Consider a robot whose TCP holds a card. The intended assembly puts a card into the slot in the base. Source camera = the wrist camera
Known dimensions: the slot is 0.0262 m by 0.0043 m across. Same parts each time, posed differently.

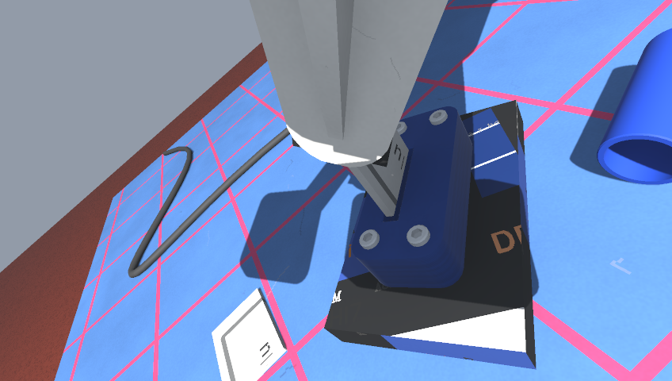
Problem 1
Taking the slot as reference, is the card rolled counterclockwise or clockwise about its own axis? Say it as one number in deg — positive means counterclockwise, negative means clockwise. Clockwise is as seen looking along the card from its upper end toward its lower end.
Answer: 0
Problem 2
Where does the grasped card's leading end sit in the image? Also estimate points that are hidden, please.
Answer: (398, 181)
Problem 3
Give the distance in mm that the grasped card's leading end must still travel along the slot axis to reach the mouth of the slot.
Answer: 0 mm

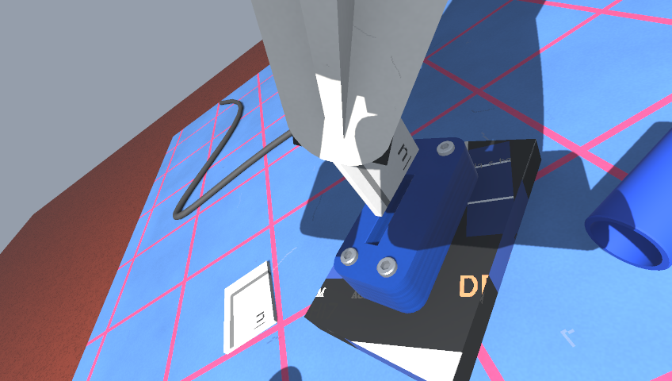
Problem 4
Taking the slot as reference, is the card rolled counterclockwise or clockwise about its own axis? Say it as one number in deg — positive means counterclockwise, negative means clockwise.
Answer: -2
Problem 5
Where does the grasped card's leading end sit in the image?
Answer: (398, 181)
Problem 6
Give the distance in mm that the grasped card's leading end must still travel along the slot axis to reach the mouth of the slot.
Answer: 8 mm

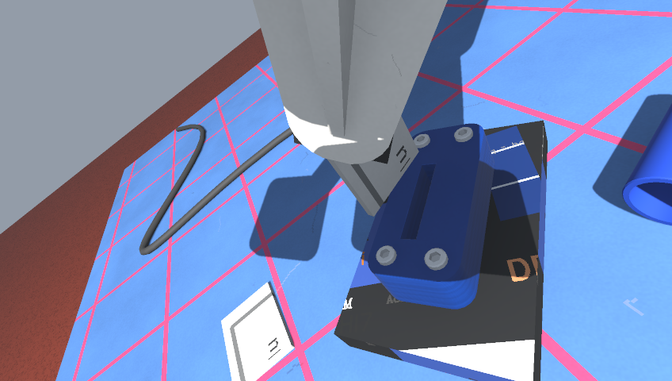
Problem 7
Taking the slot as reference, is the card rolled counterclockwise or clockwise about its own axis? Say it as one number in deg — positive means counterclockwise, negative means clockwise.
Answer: -18
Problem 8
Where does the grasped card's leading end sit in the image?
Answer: (394, 182)
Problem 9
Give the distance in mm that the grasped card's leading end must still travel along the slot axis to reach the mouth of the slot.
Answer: 6 mm

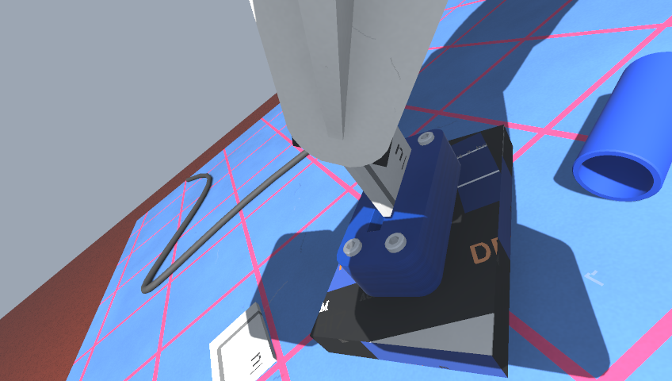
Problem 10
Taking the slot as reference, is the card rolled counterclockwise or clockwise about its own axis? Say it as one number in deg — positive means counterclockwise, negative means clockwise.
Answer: -4
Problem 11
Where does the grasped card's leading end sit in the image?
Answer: (398, 181)
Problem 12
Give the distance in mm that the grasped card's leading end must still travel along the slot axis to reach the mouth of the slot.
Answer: 4 mm

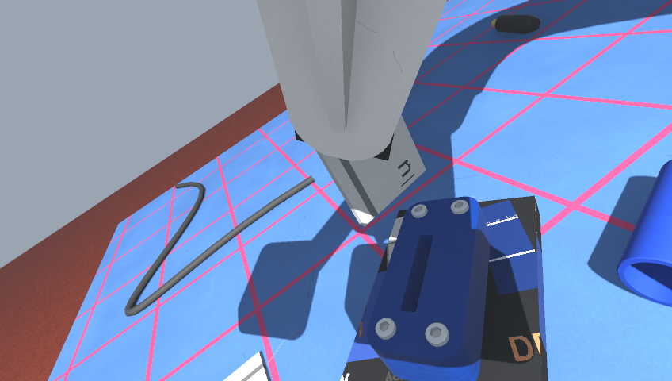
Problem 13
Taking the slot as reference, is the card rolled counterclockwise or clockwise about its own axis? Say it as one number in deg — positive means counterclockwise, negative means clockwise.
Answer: -29
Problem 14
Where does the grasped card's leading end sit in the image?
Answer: (394, 197)
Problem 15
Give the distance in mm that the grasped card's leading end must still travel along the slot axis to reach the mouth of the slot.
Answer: 21 mm
